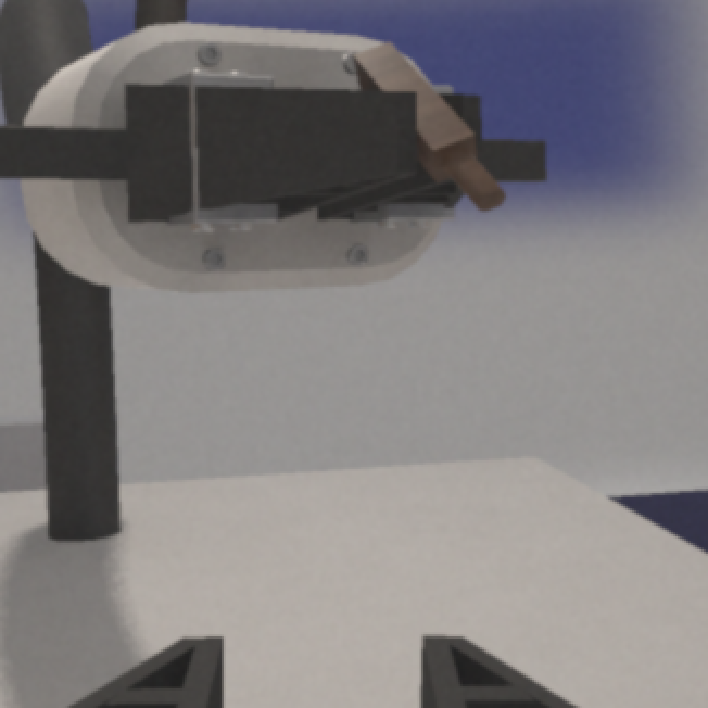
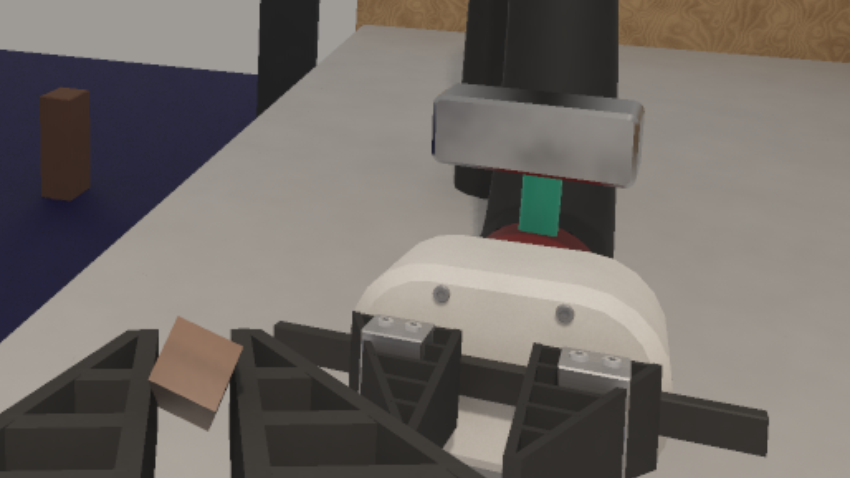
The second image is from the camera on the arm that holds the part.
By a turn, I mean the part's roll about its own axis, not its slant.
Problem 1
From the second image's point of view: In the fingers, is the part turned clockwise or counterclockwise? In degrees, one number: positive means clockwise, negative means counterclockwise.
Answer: +25
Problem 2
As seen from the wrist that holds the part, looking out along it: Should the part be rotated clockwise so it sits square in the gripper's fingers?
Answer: No
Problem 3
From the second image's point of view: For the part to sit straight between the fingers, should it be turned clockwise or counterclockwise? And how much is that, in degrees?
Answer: Counterclockwise, 25 degrees
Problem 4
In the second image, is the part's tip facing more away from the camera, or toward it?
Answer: Away
